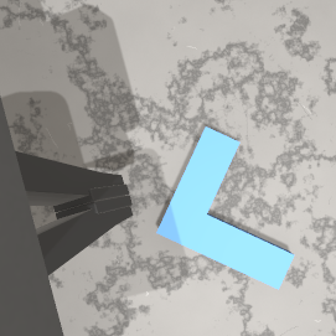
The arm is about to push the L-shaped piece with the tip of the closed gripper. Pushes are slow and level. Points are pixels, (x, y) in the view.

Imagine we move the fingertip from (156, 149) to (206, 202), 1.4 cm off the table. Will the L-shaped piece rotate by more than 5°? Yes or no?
No
